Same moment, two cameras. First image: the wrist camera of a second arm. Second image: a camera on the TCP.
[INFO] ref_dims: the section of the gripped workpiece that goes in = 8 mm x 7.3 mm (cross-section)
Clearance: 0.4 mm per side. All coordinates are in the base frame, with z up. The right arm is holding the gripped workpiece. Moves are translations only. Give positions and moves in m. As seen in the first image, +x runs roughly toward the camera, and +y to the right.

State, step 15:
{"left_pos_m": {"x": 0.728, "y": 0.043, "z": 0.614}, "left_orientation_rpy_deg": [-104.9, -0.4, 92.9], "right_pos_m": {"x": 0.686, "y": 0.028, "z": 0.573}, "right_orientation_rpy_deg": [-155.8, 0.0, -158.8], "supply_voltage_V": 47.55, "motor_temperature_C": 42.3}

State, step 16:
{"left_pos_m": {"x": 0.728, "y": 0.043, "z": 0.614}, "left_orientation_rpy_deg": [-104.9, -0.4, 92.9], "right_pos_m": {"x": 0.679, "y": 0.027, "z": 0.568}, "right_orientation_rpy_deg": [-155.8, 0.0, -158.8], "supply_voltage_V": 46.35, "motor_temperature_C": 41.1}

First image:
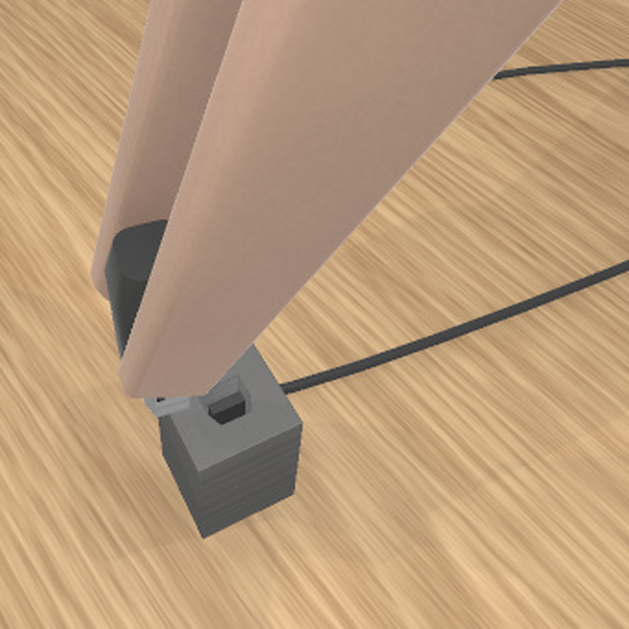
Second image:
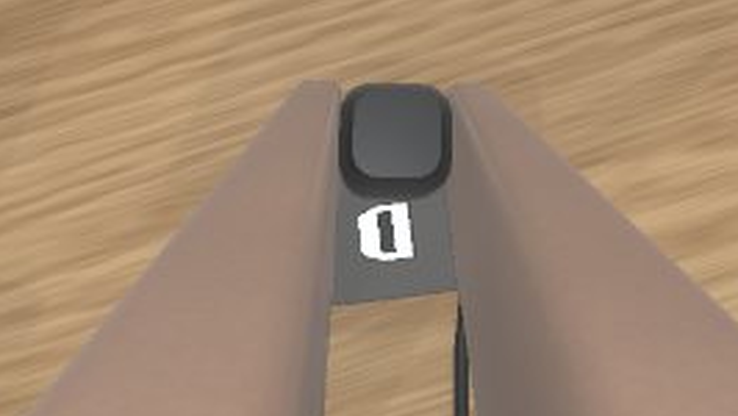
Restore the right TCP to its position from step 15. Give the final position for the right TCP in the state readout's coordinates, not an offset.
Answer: {"x": 0.686, "y": 0.028, "z": 0.573}
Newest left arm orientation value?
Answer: [-104.9, -0.4, 92.9]
